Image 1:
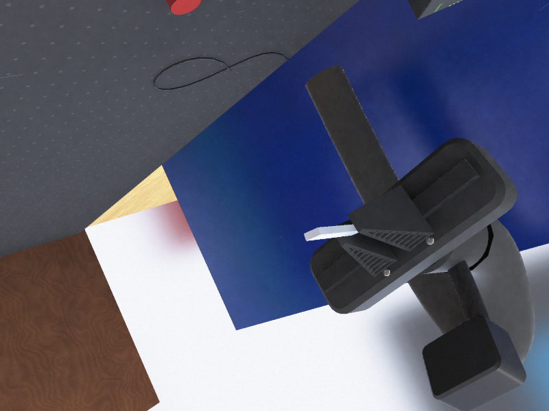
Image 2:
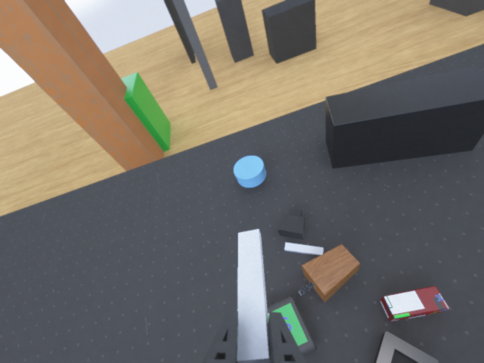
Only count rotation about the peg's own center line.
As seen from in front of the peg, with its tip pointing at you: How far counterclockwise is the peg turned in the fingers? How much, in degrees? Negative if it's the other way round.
-15.8
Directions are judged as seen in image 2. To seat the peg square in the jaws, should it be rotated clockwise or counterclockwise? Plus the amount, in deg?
Clockwise, 15.8°
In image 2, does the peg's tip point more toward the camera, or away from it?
Away
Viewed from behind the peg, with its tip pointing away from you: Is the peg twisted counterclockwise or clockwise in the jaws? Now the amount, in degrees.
Counterclockwise, 15.8°
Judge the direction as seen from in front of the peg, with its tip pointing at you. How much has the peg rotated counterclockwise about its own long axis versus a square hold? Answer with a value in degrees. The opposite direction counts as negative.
-15.8
